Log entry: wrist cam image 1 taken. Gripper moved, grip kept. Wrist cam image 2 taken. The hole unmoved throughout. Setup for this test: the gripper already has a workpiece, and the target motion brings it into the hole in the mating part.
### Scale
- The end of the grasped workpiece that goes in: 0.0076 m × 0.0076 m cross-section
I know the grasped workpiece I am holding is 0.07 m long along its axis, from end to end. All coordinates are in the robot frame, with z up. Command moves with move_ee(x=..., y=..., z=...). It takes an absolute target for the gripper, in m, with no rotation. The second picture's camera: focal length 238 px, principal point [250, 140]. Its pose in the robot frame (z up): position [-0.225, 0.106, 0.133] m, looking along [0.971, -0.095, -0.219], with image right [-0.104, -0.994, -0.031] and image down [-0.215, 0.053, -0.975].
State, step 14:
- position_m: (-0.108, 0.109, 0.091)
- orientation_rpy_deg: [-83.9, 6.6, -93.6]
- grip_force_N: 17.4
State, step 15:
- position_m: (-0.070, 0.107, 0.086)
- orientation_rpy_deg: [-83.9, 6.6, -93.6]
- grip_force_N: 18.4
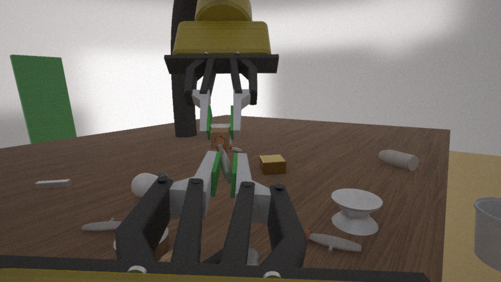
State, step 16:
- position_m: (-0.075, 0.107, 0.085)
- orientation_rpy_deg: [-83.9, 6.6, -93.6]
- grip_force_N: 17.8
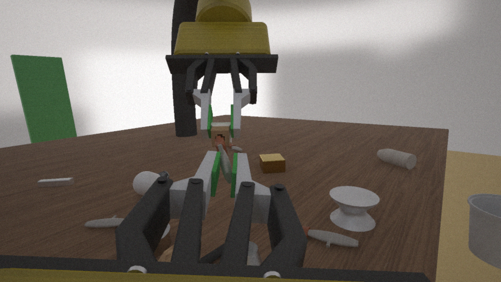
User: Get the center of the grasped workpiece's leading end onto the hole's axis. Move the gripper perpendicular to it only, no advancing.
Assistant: move_ee(x=-0.075, y=0.107, z=0.084)
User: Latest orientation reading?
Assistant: [-83.9, 6.6, -93.6]
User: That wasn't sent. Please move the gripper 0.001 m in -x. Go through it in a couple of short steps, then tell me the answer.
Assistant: Now at (-0.075, 0.107, 0.085)
Move by (-0.001, 0.000, 0.000)
x: -0.075 - 0.001 = -0.076
y: 0.107 + 0.000 = 0.107
z: 0.085 + 0.000 = 0.085
So: move_ee(x=-0.076, y=0.107, z=0.085)
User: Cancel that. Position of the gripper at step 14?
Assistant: (-0.108, 0.109, 0.091)
